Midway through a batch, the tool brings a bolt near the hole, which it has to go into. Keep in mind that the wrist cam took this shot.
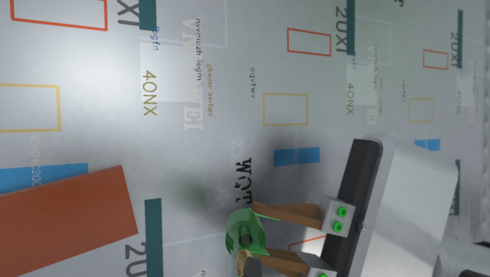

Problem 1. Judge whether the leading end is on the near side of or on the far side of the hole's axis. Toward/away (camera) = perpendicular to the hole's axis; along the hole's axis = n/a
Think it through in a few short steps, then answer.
Leading end at [244, 256], hole at [245, 240]
Gap along the axis ≈ 15.2 mm
Pushed straight in, it lands at [243, 243]
Its miss has a component of 2.4 px to the far side
Scale that way ≈ 2.29 px/mm
Offset = 2.4 / 2.29 = 1.0 mm
=> Far side
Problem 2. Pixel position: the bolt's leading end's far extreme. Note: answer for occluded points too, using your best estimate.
[245, 264]
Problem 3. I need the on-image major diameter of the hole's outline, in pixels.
14 px
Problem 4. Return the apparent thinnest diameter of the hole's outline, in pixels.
14 px
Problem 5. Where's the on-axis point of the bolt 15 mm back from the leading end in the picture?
[246, 273]
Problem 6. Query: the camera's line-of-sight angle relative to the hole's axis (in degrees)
18°
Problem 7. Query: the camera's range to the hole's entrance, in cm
13.8 cm
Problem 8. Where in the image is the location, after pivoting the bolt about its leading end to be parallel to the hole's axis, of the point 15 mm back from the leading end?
[246, 273]
